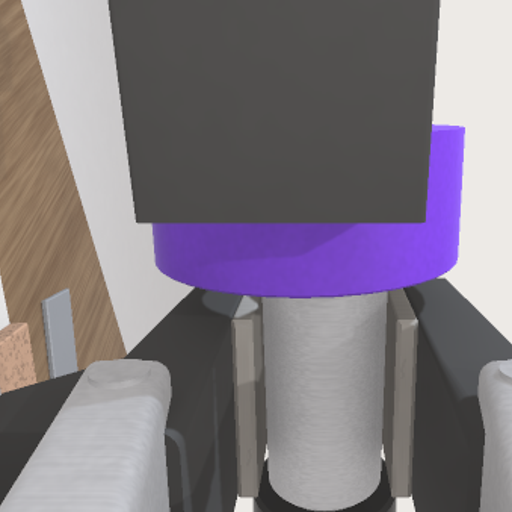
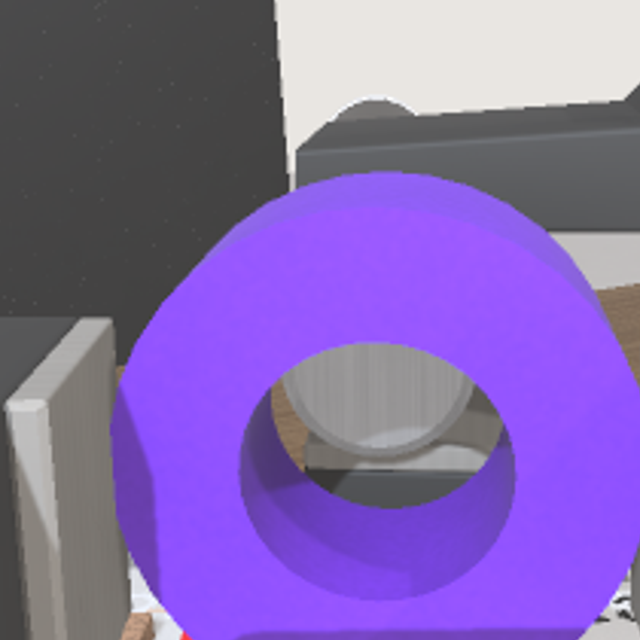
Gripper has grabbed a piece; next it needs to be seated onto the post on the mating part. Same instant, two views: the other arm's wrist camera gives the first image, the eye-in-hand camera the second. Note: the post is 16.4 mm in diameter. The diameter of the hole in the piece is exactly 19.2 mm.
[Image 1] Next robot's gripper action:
Tilt the piece's back end 4 degrees toward the camera, pivoting on its leading end. Shift the piece 0.0022 m right. Then push it straight on.
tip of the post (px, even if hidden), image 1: (324, 263)
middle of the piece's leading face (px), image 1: (307, 253)
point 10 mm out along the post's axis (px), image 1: (324, 186)
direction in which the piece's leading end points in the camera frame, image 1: [0.01, 0.97, 0.26]
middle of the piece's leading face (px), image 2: (387, 400)
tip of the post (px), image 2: (379, 368)
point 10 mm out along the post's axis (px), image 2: (379, 409)
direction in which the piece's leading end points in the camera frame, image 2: [0.07, -0.26, 0.96]
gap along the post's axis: 0.0016 m
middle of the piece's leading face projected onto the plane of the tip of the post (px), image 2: (387, 393)
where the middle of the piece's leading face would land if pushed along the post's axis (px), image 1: (307, 265)
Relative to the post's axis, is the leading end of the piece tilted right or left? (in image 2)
right
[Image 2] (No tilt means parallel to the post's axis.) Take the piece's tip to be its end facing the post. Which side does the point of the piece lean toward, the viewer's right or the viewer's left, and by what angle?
The viewer's right, 4°
